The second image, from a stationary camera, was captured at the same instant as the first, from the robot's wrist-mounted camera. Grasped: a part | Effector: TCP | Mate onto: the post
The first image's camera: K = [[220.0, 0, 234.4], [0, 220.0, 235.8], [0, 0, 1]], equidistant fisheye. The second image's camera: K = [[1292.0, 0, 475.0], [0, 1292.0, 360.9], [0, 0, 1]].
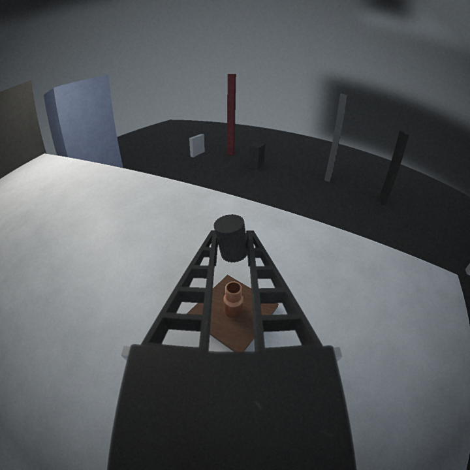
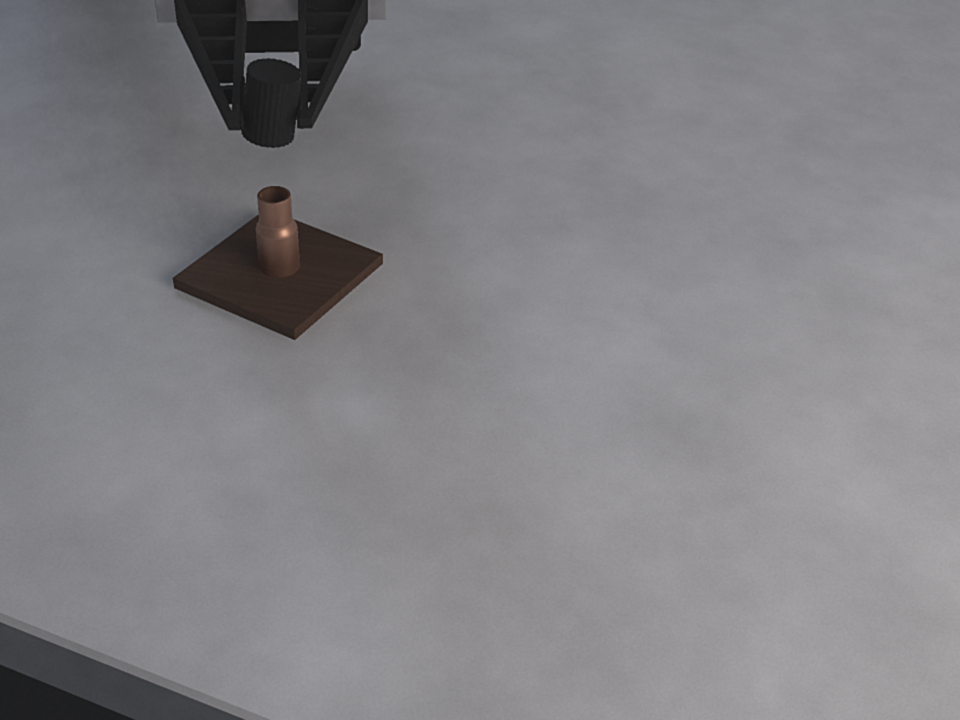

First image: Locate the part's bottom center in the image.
(234, 252)

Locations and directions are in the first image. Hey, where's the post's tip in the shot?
(233, 287)

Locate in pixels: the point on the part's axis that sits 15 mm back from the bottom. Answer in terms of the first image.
(231, 237)

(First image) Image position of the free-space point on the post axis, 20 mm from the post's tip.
(234, 272)

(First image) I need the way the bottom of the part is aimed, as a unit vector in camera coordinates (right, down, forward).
[0.14, 0.76, 0.64]

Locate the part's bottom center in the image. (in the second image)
(267, 134)

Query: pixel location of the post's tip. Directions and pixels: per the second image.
(273, 194)

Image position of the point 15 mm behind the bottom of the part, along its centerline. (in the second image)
(271, 100)

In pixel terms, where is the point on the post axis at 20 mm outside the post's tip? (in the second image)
(270, 153)

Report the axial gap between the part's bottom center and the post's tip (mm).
33

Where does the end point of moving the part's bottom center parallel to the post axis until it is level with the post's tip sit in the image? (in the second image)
(273, 205)

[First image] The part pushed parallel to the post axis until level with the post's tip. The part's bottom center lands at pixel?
(233, 280)

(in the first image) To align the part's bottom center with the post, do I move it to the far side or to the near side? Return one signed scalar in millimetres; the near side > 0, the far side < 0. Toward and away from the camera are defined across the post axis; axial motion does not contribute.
8

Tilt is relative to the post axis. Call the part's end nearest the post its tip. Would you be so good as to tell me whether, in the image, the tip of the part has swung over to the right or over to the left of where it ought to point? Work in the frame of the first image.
It has swung 9° over to the right.

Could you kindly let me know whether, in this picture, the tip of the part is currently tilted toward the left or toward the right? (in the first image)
The tip is tilted toward the right.
